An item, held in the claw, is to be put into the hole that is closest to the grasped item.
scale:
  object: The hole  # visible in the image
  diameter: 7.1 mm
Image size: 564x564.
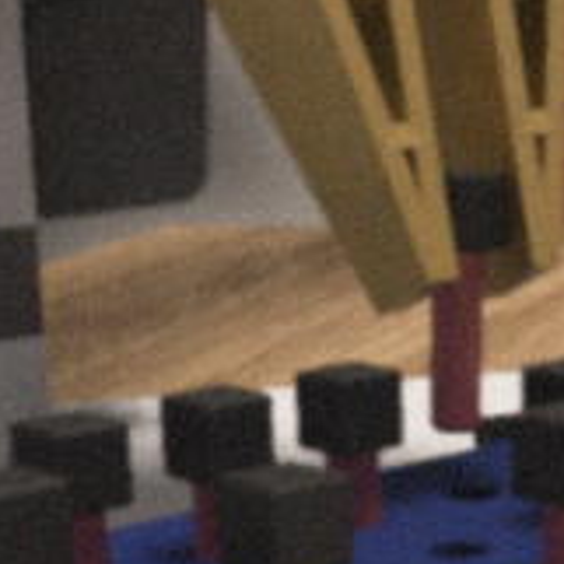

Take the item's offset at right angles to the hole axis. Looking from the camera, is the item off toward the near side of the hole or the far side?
Far side

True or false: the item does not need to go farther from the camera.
True

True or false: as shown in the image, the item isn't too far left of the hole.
False

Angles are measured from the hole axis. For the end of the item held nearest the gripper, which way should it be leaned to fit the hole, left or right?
left
